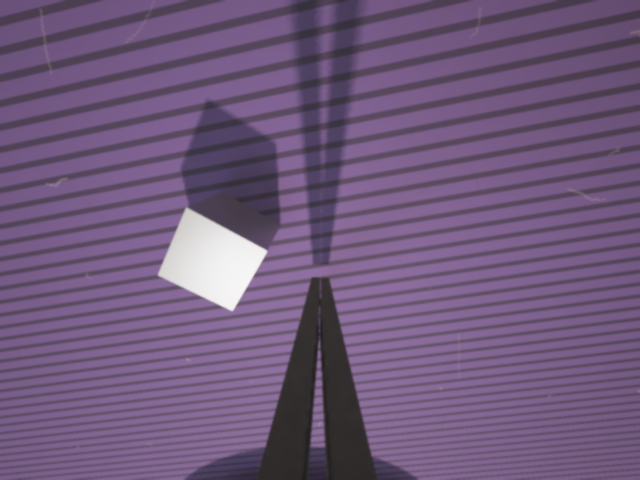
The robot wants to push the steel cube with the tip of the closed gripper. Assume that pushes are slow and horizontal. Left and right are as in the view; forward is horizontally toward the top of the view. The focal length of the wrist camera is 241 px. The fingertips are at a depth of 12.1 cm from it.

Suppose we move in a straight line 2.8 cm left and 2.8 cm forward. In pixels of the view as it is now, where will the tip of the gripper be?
[259, 242]

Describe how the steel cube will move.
It slides, and turns counterclockwise by about 30° (seen from above).

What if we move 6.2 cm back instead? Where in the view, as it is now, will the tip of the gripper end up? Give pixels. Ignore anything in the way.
[320, 382]
